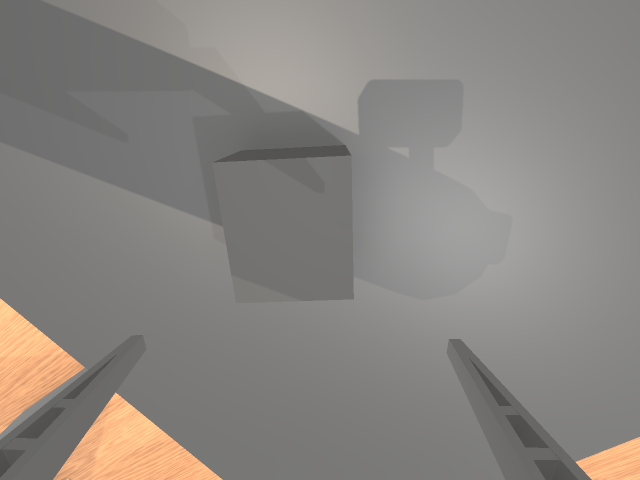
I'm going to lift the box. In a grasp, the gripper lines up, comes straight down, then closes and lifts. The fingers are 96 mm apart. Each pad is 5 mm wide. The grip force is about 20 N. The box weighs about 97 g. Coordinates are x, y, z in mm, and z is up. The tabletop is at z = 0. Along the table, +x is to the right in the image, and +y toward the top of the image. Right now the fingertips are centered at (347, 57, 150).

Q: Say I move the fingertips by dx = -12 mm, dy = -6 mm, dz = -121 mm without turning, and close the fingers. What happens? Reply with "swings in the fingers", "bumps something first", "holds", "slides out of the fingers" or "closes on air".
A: holds

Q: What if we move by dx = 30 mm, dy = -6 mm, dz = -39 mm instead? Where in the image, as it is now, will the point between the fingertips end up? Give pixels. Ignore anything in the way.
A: (372, 296)

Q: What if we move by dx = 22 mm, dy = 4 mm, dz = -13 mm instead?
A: (361, 312)

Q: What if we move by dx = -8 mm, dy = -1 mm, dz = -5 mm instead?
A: (272, 335)
